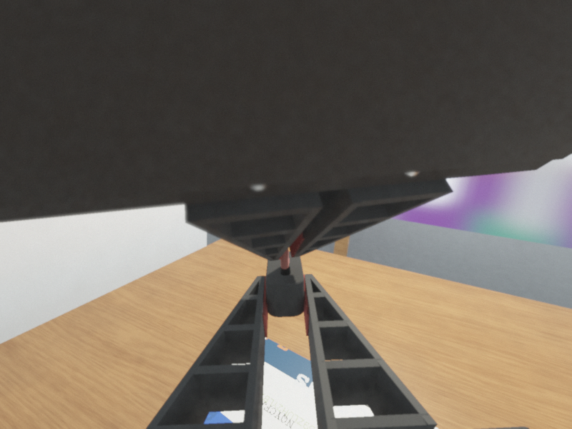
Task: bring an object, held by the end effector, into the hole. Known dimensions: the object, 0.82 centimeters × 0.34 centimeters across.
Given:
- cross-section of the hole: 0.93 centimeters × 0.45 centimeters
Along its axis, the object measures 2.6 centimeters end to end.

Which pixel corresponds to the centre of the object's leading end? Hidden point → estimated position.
(285,265)
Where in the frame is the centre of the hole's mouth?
(285,270)
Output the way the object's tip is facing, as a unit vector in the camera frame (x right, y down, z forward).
[0.04, 0.96, 0.29]
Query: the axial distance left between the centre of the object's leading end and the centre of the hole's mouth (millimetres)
1 mm
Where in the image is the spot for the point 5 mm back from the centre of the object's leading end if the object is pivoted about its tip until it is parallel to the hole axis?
(284,255)
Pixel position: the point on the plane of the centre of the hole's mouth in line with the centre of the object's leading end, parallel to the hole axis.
(285,268)
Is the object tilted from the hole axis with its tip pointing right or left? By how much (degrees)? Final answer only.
Right, 1.0°
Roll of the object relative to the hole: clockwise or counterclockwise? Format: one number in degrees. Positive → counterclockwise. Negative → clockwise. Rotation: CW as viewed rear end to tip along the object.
-6.5
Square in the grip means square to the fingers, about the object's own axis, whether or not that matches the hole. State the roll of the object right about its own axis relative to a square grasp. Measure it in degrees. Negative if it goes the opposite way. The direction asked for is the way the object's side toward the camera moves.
-20.2
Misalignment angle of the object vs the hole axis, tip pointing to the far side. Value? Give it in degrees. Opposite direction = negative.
0.1
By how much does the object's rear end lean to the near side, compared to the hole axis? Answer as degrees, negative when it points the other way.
0.1
